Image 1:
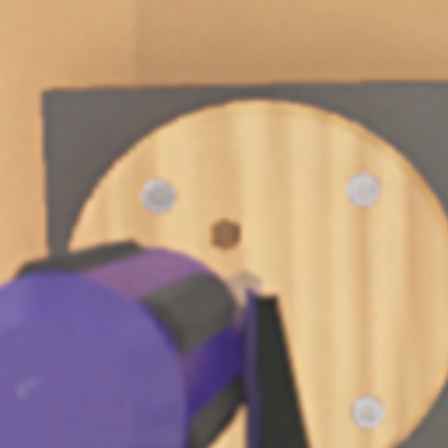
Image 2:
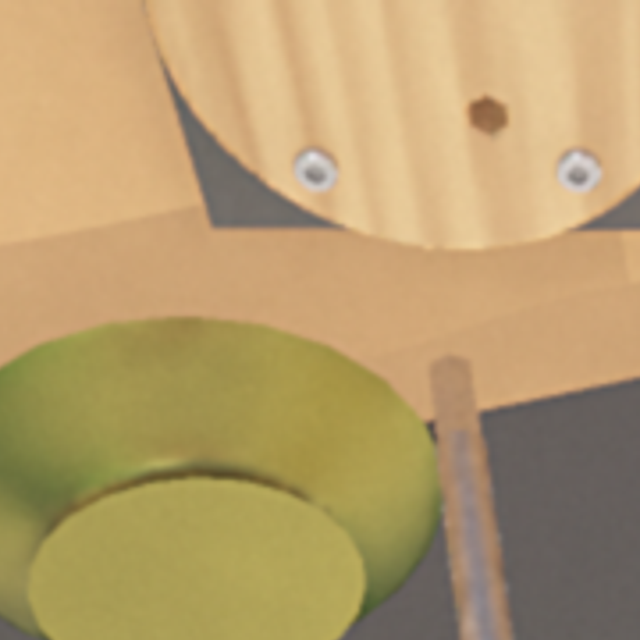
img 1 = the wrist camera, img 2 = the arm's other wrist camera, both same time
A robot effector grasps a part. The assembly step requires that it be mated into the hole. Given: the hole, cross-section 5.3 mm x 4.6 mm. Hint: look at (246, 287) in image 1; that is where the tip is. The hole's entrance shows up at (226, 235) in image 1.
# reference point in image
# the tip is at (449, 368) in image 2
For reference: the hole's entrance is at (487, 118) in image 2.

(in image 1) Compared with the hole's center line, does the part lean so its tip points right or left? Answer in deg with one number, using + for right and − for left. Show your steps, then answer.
Tip at (246, 287)
50 mm back along its center line: (180, 328)
If it were straight, that would be at (276, 369)
The difference has a component of 95.8 px left
At about 10.03 px/mm, that's 95.8 / 10.03 = 9.6 mm
Its rear end leans asin(9.6 / 50) = 11° that way, so its tip points right
Answer: 11
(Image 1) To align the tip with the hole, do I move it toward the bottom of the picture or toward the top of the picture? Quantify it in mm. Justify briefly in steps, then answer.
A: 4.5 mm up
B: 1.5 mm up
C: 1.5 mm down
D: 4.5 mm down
Tip at (246, 287), hole at (226, 235)
Gap along the axis ≈ 40.6 mm
Pushed straight in, it lands at (230, 244)
Its miss has a component of 9.4 px toward the bottom of the picture
Scale that way ≈ 6.39 px/mm
Offset = 9.4 / 6.39 = 1.5 mm
Answer: B
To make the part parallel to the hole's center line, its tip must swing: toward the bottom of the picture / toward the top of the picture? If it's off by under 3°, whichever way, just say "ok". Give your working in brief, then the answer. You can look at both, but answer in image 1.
Tip at (246, 287)
50 mm back along its center line: (180, 328)
If it were straight, that would be at (276, 369)
The difference has a component of 39.8 px toward the top of the picture
At about 9.79 px/mm, that's 39.8 / 9.79 = 4.1 mm
Its rear end leans asin(4.1 / 50) = 5° that way, so its tip points toward the bottom of the picture
Answer: Up
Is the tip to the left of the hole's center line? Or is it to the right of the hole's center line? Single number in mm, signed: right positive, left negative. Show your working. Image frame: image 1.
Tip at (246, 287), hole at (226, 235)
Gap along the axis ≈ 40.6 mm
Pushed straight in, it lands at (230, 244)
Its miss has a component of 3.3 px right
Scale that way ≈ 6.49 px/mm
Offset = 3.3 / 6.49 = 0.5 mm
Answer: 0.5
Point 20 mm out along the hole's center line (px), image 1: (233, 254)
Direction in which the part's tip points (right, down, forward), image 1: [0.15, -0.04, 0.99]
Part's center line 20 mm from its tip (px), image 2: (471, 528)
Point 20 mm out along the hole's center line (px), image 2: (472, 239)
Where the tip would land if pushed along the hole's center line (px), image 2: (482, 107)
